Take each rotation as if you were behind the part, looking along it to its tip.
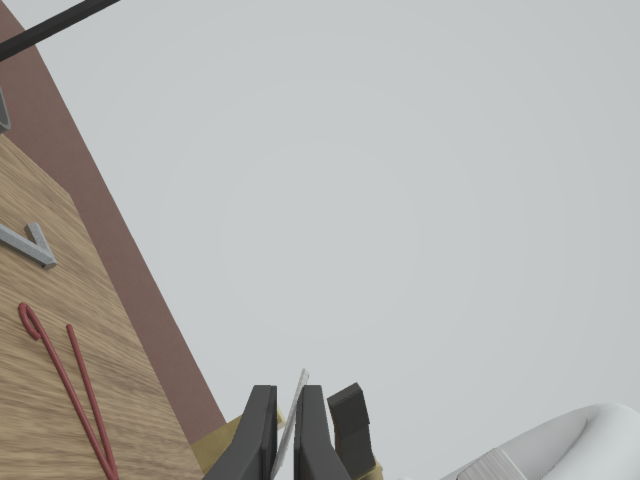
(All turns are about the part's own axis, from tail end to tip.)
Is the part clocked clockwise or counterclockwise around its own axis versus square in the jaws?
Clockwise
